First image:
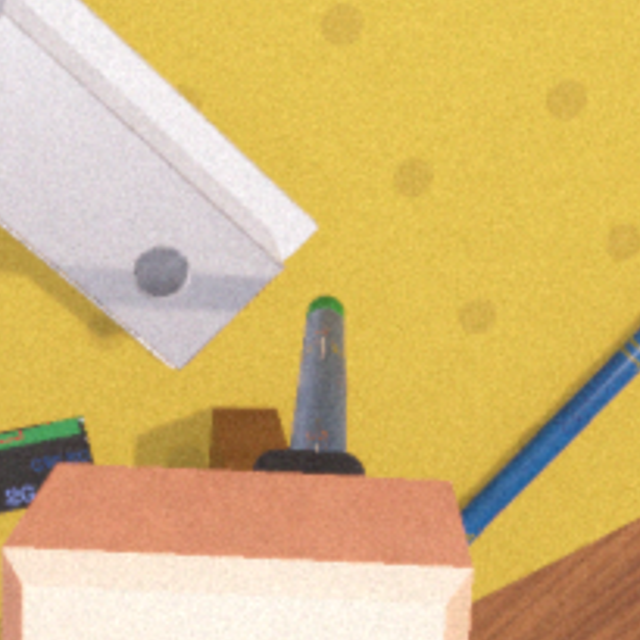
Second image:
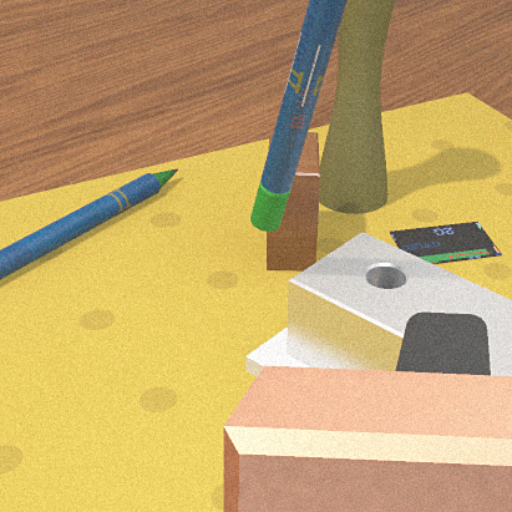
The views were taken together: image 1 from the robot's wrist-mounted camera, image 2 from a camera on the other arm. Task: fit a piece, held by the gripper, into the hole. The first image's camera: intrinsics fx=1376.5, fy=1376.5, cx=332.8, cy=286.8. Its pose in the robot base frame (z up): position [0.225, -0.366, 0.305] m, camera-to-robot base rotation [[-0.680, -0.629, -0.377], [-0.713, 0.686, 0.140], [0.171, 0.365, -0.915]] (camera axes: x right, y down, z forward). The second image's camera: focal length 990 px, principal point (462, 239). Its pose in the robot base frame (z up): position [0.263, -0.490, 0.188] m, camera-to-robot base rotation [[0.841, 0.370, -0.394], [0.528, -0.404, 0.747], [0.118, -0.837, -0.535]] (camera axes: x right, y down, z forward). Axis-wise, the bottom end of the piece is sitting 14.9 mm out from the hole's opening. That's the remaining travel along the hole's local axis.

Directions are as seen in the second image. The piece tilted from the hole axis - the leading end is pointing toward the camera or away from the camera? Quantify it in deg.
away, 10°
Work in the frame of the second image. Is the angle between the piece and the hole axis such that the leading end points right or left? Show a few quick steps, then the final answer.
Leading end at (264, 223)
50 mm back along its center line: (308, 69)
If it were straight, that would be at (266, 44)
The difference has a component of 44.4 px right
At about 4.36 px/mm, that's 44.4 / 4.36 = 10.2 mm
Its tail end leans asin(10.2 / 50) = 12° that way, so its leading end points left
Final answer: left
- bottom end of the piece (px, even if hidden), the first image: (326, 313)
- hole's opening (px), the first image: (161, 273)
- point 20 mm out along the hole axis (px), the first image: (167, 309)
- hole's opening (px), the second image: (386, 275)
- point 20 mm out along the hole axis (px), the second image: (391, 213)
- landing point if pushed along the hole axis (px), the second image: (264, 270)
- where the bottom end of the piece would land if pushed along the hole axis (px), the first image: (314, 286)
